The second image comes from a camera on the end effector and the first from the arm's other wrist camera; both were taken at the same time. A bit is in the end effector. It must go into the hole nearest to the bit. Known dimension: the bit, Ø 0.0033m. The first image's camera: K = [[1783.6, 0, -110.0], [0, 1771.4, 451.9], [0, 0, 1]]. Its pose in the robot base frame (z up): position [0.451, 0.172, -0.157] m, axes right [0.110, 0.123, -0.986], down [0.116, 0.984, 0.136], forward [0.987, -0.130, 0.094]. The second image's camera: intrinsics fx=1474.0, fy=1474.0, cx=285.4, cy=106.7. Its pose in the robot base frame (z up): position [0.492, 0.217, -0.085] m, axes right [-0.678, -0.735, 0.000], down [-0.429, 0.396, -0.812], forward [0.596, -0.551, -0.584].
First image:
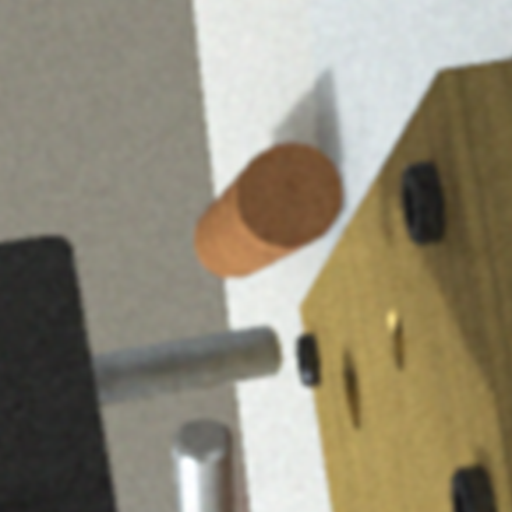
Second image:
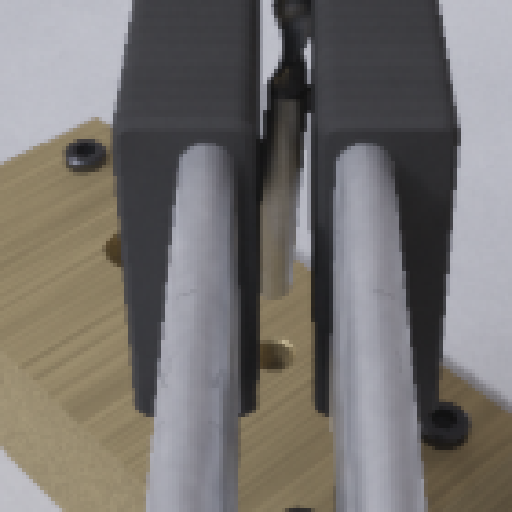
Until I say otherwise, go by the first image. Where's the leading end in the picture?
(276, 349)
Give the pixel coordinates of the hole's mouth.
(397, 339)
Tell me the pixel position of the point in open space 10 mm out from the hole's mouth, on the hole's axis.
(233, 362)
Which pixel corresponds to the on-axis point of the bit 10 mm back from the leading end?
(119, 376)
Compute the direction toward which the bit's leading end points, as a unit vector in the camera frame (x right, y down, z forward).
[0.98, -0.17, 0.06]
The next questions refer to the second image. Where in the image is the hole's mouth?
(273, 354)
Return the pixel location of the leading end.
(271, 287)
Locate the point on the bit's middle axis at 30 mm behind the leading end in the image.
(293, 22)
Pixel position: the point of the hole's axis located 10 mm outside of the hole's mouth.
(272, 270)
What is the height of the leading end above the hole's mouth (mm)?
7.2 mm
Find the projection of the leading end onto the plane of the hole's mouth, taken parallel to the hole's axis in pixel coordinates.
(272, 347)
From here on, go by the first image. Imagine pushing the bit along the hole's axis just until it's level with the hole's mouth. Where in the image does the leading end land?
(393, 332)
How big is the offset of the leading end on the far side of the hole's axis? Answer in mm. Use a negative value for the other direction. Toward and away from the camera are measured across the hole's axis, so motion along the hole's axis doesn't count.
0.9
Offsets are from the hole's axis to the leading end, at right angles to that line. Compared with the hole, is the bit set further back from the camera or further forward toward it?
Further back
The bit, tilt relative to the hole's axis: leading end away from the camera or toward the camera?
away
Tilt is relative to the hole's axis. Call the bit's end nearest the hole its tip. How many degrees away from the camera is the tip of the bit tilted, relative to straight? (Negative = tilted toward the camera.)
9°
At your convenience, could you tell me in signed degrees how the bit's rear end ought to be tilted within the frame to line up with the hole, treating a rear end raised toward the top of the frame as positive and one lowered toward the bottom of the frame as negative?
+2°
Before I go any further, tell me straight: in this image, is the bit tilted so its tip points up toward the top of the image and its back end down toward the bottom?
Yes
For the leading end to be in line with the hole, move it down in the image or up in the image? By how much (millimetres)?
down, 0.5 mm
